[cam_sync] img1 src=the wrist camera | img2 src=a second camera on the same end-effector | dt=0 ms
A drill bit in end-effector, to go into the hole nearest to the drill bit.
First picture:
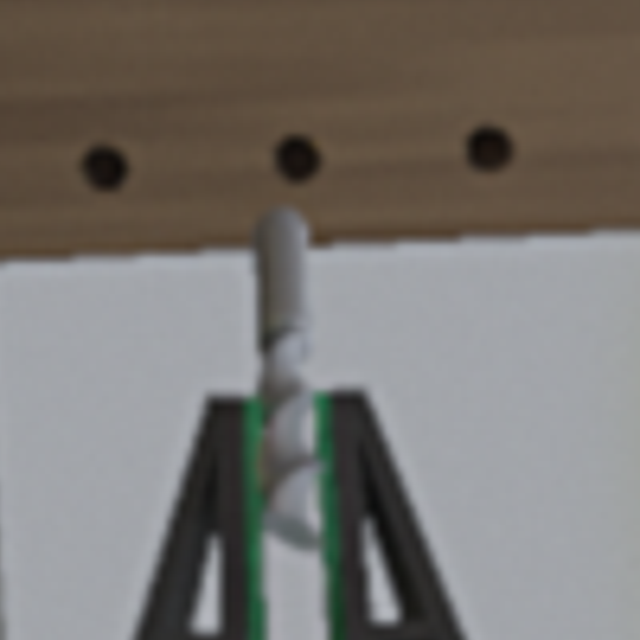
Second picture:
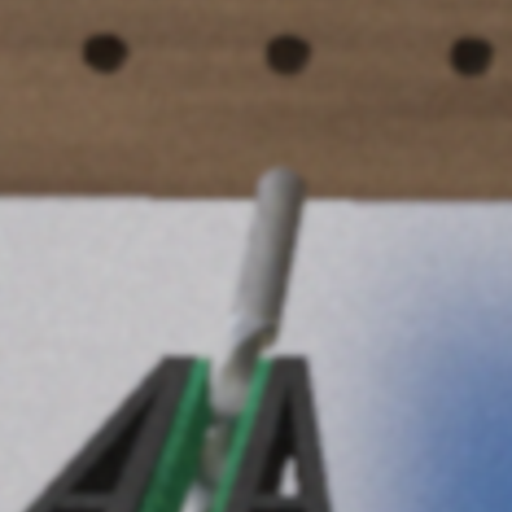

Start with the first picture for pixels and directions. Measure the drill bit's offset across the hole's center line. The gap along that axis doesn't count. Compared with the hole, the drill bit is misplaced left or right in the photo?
Left
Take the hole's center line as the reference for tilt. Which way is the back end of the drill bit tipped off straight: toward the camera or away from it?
The back end is tipped away from the camera.
